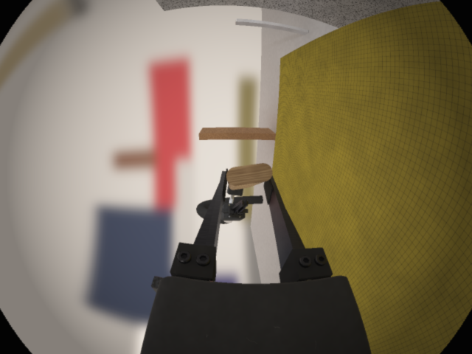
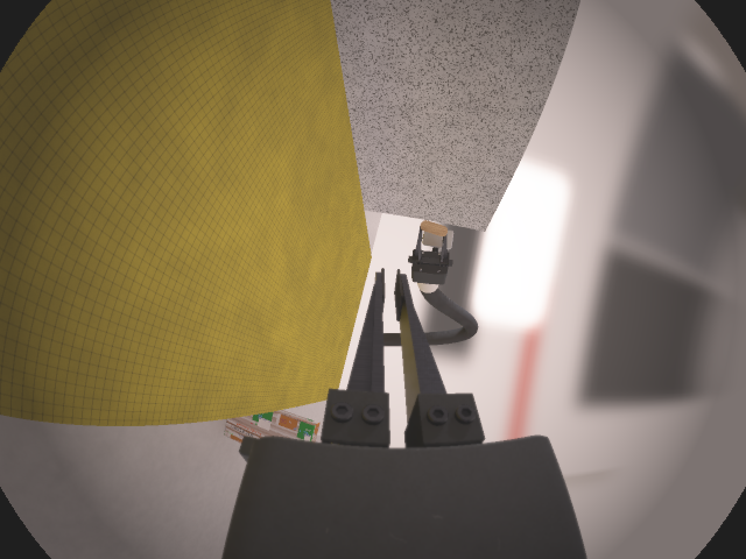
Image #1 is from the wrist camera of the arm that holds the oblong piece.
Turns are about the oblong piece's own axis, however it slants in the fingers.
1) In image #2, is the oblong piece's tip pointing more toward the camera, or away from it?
Toward
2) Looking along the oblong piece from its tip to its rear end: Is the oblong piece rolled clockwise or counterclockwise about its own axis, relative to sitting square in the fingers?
Clockwise
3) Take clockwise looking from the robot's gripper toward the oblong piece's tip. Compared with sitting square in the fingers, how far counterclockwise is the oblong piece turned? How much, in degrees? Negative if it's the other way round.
13
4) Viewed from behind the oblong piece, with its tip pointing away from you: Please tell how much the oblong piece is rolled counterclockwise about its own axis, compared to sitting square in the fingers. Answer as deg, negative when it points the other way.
13
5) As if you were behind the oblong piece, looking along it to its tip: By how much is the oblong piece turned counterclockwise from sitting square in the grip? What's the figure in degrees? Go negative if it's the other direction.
13
